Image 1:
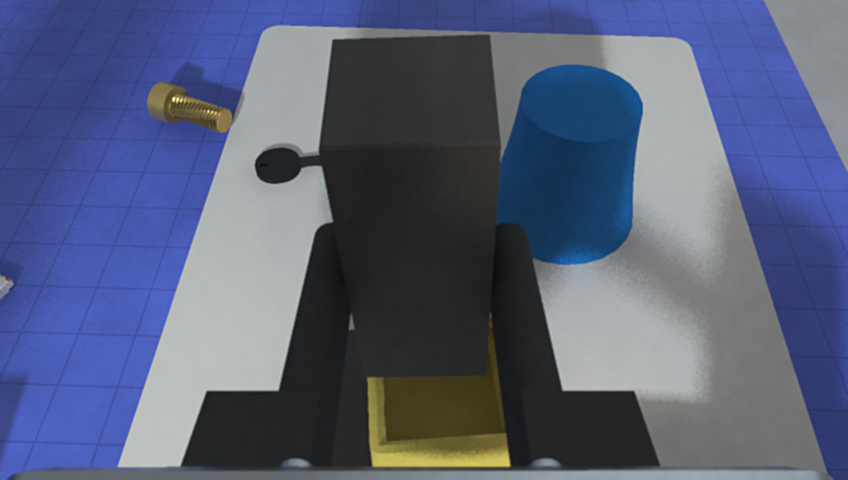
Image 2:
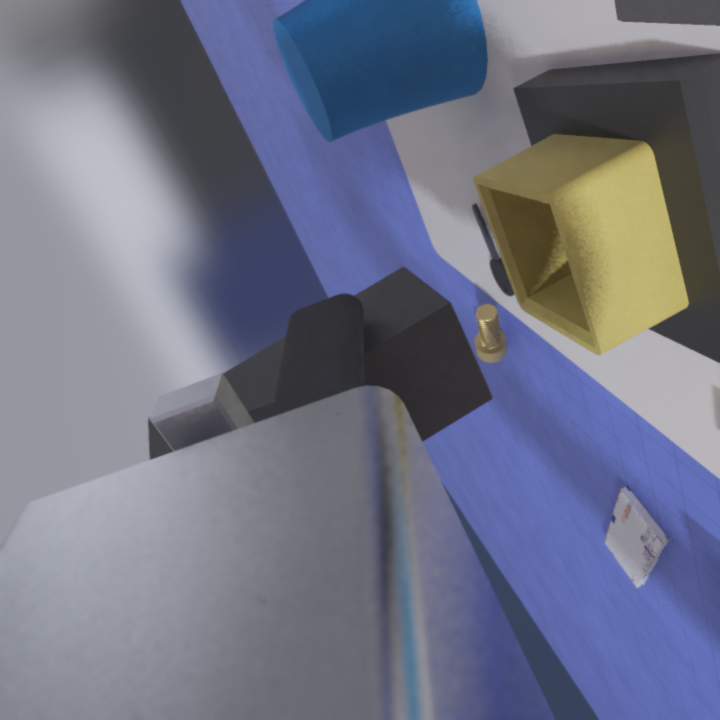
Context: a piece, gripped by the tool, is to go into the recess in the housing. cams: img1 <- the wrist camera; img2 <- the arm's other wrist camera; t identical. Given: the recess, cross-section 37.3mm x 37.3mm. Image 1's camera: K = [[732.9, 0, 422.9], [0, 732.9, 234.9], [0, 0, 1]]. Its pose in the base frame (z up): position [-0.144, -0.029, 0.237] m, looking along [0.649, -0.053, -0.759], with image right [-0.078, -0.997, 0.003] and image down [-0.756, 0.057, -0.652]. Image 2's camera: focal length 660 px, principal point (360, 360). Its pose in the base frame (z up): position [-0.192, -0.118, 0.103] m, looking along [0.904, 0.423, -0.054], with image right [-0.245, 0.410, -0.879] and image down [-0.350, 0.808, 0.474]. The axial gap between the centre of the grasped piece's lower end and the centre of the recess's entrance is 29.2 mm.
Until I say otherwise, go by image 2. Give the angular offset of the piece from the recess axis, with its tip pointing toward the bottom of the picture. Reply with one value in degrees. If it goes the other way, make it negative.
-2.6
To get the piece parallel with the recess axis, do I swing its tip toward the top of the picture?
No
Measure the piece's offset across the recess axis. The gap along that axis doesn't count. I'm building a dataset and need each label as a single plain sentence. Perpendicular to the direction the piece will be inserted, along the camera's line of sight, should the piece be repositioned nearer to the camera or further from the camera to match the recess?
It should be repositioned nearer to the camera.
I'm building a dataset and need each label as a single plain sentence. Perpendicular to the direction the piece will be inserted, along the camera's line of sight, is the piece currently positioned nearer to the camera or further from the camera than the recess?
It is positioned further from the camera.
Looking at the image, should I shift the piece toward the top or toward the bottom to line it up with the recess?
Shift it toward the top of the image.
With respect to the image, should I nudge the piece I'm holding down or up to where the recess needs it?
up
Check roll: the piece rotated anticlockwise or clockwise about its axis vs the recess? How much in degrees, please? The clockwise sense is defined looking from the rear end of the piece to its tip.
Clockwise, 4.3°
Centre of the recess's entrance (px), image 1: (443, 377)
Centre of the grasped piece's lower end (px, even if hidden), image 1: (424, 325)
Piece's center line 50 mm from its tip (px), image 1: (417, 205)
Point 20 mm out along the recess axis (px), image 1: (445, 341)
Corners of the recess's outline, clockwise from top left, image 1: (380, 330), (495, 322), (513, 429), (385, 438)
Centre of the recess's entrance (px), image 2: (533, 261)
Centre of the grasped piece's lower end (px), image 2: (447, 329)
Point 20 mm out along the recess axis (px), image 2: (469, 295)
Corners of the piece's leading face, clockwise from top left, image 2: (405, 267), (451, 302), (492, 395), (445, 351)
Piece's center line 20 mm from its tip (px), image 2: (385, 367)
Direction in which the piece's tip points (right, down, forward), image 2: [0.86, -0.51, 0.06]
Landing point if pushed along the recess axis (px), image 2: (539, 279)
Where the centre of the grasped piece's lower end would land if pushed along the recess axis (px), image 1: (424, 379)
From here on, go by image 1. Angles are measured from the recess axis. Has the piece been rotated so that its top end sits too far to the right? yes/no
no
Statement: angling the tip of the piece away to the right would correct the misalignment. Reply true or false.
false
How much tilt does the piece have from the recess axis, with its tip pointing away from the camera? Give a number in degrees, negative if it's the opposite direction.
+1.5
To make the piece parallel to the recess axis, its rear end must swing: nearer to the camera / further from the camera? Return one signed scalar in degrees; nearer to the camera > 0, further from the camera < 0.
-1.5
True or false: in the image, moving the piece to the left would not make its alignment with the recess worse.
False
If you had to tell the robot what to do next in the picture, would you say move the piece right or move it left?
I'd say move it right.
